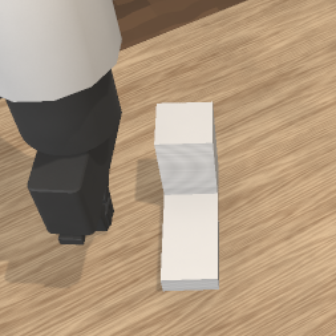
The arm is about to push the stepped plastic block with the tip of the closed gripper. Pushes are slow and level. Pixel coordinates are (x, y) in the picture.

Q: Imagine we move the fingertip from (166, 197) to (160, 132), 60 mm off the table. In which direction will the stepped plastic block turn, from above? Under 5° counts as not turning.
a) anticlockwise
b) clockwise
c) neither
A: b
